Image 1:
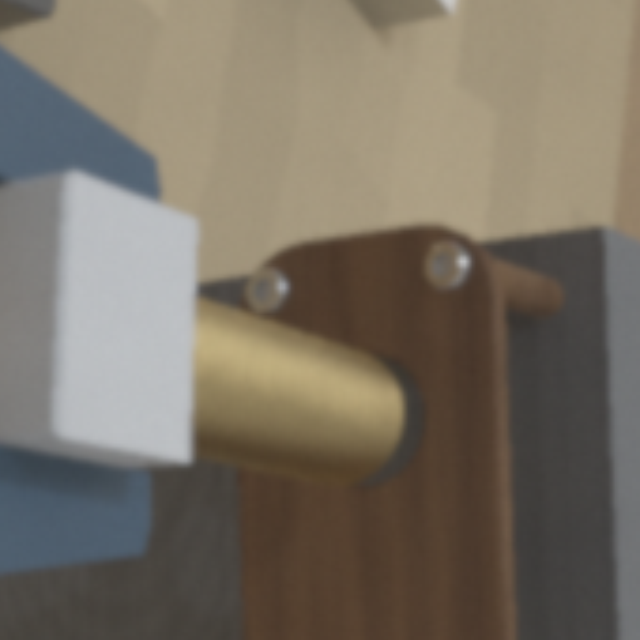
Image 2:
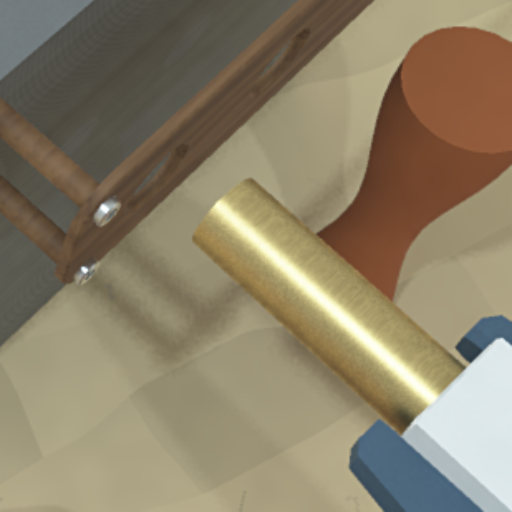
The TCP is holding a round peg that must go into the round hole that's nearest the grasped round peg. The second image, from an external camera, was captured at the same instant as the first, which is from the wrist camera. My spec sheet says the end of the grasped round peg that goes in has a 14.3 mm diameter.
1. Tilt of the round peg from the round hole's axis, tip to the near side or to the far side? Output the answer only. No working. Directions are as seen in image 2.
far side
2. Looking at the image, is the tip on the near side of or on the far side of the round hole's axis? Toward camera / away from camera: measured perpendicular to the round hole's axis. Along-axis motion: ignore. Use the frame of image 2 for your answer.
near side
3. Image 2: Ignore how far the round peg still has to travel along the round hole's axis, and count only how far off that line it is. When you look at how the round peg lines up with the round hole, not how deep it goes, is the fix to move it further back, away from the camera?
Yes
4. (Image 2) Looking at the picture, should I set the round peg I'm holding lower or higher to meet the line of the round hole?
lower
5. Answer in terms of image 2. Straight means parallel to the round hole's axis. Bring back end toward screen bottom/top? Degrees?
Toward screen top, 2°
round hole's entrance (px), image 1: (364, 419)
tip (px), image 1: (342, 418)
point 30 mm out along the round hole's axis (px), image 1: (209, 396)
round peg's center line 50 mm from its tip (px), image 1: (50, 339)
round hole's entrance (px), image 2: (156, 179)
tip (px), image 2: (222, 210)
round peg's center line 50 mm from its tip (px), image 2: (470, 434)
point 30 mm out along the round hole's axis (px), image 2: (298, 300)
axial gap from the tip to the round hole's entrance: 12 mm
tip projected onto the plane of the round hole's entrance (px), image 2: (166, 162)
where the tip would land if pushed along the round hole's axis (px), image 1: (399, 426)
